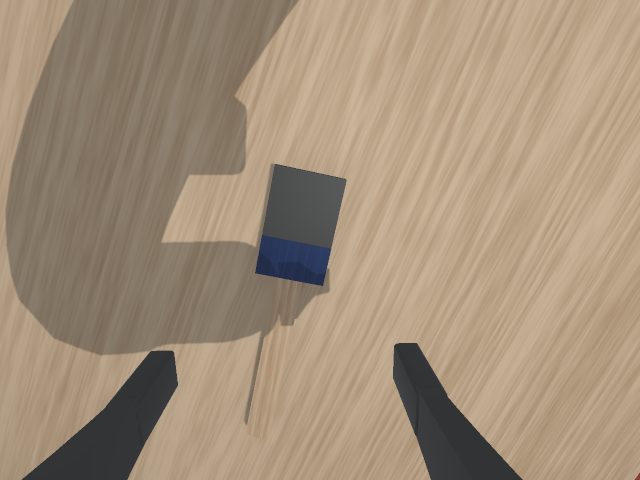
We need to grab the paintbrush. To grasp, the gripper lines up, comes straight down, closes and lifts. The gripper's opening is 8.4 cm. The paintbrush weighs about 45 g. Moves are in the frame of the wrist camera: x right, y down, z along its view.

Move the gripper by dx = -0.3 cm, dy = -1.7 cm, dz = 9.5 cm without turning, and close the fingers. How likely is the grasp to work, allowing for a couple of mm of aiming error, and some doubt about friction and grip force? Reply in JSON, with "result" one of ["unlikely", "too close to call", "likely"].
{"result": "too close to call"}
